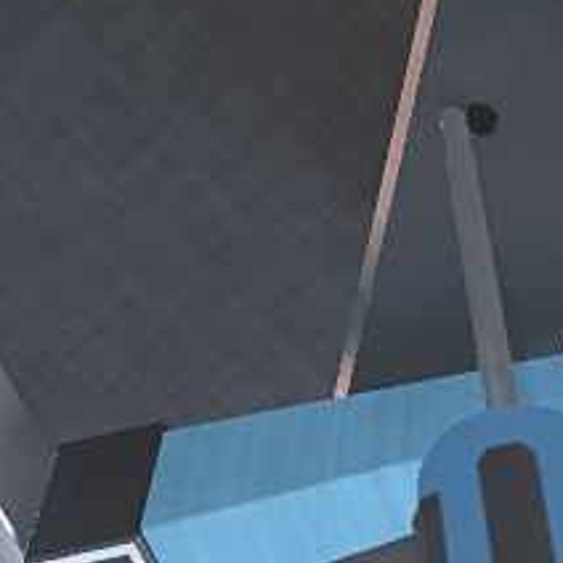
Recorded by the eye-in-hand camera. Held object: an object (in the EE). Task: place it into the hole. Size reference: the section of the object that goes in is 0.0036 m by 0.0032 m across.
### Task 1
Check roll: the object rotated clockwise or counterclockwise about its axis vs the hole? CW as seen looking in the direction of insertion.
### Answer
Counterclockwise

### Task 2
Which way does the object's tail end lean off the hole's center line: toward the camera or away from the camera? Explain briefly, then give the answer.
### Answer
Tip at [452, 118]
50 mm back along its center line: [494, 357]
If it were straight, that would be at [422, 294]
The difference has a component of 51.0 px away from the camera
At about 8.43 px/mm, that's 51.0 / 8.43 = 6.0 mm
Its tail end leans asin(6.0 / 50) = 7° that way, so its tip points toward the camera
Answer: Away

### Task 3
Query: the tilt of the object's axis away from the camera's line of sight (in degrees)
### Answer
29°

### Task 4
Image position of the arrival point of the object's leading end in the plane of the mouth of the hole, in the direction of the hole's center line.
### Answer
[453, 114]

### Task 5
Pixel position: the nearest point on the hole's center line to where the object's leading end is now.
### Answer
[479, 124]

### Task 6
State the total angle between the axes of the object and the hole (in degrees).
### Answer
12°
